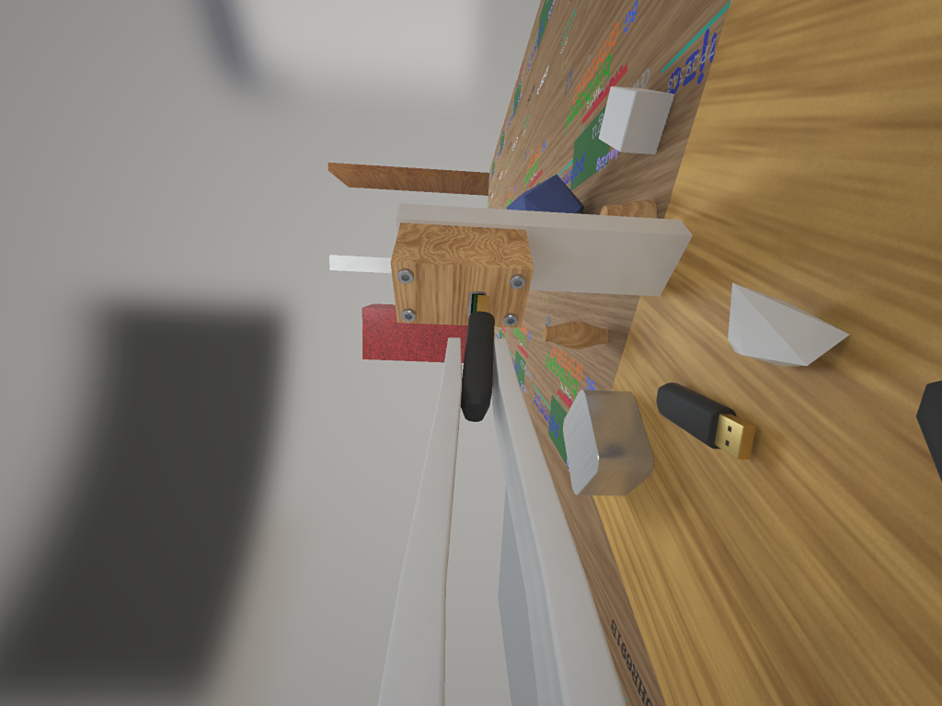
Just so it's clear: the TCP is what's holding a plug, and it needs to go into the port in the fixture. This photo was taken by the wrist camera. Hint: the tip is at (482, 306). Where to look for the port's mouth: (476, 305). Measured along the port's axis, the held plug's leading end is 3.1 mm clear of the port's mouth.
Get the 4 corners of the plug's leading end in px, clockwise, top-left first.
(478, 294), (489, 295), (486, 317), (475, 316)
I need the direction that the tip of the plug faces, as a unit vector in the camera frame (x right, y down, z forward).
[0.06, -0.72, 0.70]
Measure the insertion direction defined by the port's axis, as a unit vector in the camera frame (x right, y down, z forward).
[-0.01, -0.73, 0.69]
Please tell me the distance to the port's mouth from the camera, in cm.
16.0 cm
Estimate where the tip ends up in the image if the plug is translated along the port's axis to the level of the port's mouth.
(482, 301)
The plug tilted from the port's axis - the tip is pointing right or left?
Right
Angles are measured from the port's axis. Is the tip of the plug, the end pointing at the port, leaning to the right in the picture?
Yes
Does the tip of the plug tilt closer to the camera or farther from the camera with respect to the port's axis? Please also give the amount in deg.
Farther, 1°
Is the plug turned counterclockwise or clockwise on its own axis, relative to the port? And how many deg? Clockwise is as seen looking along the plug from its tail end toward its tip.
0°
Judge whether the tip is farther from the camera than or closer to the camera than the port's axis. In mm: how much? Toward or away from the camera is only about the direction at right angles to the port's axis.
Closer, 1.8 mm
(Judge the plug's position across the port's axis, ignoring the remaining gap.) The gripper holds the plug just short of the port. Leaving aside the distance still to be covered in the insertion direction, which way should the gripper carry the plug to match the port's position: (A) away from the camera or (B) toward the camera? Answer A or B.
A
